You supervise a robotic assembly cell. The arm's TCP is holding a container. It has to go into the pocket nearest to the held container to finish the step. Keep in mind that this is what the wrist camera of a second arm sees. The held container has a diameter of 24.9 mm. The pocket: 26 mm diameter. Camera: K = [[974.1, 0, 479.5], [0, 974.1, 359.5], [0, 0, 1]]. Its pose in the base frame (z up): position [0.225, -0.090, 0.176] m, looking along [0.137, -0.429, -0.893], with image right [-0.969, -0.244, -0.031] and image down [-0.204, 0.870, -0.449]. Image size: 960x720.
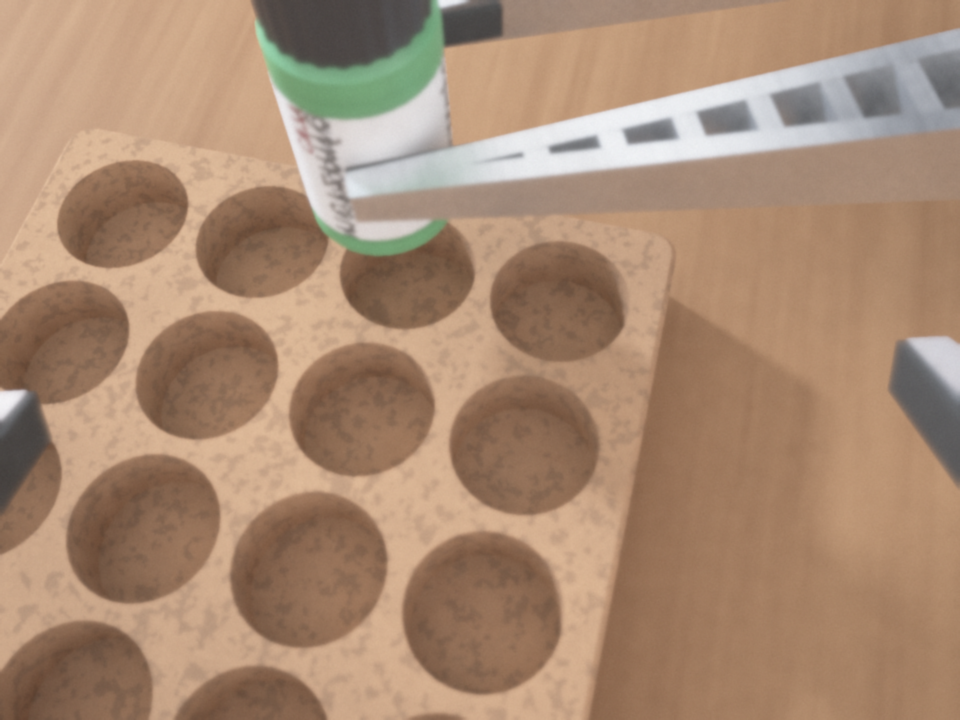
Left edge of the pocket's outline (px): (340, 281)
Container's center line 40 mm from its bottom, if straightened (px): (351, 27)
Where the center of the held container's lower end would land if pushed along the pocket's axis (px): (397, 259)

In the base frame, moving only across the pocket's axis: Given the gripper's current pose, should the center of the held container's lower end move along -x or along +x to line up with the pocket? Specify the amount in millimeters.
-x, 3 mm

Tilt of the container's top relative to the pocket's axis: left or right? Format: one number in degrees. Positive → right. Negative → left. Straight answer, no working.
0

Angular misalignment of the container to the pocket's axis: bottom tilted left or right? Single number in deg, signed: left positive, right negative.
0

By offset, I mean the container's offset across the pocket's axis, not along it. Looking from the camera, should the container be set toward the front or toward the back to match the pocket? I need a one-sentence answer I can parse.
It should be set toward the front.

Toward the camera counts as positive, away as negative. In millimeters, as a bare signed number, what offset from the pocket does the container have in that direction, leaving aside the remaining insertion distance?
-3
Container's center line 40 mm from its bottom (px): (350, 27)
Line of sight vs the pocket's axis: 33°

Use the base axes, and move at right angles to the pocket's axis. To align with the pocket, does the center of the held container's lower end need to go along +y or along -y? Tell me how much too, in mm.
+y, 2 mm

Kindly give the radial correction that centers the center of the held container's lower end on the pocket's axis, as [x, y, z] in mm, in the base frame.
[-2.5, 1.7, 0.0]
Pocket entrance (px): (407, 269)
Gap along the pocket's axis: 19 mm

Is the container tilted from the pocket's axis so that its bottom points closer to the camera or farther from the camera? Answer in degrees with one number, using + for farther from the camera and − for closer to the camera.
0

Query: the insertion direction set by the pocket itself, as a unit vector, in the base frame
[0.00, 0.00, -1.00]
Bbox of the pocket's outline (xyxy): [339, 213, 475, 329]
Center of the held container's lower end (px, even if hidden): (385, 201)
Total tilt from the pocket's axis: 0°
